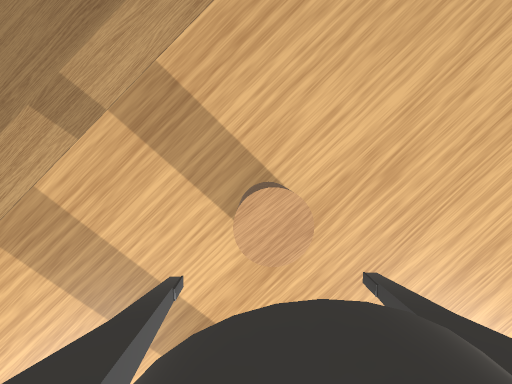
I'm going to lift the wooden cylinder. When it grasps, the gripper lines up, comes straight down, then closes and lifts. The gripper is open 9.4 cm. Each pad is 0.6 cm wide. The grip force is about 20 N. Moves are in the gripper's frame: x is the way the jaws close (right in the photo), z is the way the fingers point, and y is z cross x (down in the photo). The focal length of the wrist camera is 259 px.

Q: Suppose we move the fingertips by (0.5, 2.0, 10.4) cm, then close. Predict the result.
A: It slips out as the fingers close.

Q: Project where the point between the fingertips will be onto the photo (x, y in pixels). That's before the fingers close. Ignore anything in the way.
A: (270, 251)

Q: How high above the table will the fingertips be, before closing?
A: 5.8 cm

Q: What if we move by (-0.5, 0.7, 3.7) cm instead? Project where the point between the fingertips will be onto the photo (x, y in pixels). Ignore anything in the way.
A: (261, 266)

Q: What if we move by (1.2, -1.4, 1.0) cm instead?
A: (292, 247)
